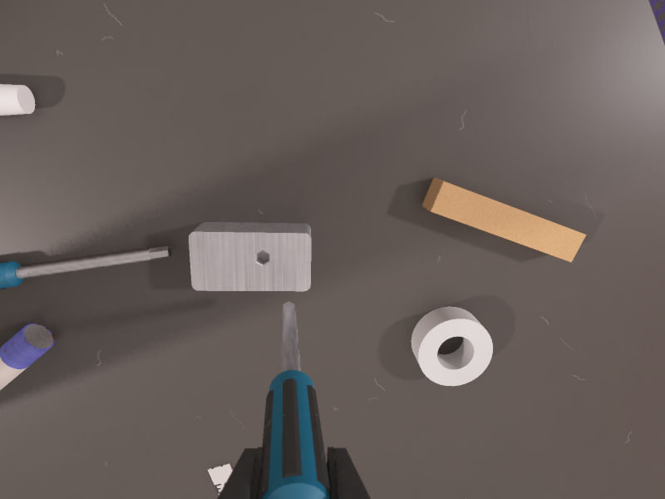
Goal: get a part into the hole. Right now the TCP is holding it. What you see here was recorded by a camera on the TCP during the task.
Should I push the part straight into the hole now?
No. Swing the part's rear end 7° farther from the camera, pivoting on its tip. Shift the part 17.6 mm left and 18.9 mm closer to the camera. Then guide it straight in.
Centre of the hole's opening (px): [262, 258]
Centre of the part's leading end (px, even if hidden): [288, 307]
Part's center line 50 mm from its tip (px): [290, 345]
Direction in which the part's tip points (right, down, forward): [-0.10, -0.16, 0.98]
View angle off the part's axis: 17°
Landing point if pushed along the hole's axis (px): [289, 296]
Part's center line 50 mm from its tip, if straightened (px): [284, 360]
